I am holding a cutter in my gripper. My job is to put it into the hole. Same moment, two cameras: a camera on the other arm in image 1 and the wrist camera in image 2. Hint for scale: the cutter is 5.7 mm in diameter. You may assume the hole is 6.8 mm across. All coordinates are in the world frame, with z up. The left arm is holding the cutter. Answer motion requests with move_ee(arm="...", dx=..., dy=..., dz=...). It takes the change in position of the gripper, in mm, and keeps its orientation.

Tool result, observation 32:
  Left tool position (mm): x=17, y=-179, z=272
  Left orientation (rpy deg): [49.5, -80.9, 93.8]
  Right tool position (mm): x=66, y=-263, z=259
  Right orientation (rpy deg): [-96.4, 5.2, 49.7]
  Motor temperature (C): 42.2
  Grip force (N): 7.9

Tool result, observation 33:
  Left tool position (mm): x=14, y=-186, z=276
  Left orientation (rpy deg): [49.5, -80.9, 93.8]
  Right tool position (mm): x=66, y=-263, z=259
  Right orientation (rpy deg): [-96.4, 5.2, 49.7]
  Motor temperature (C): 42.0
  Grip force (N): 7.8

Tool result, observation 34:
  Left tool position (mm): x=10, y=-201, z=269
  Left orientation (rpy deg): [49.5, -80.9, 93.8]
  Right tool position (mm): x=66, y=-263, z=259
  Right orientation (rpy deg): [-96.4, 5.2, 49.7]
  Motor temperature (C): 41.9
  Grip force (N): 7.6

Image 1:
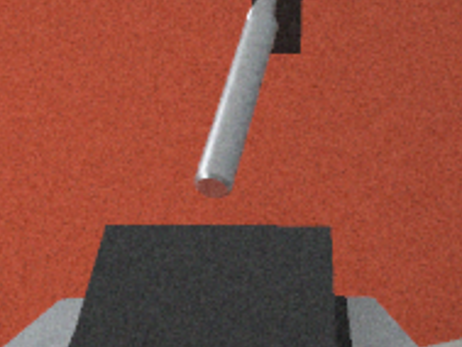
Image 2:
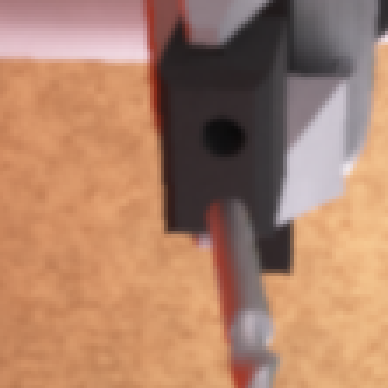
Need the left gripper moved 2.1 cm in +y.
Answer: move_ee(arm="left", dx=0, dy=21, dz=0)
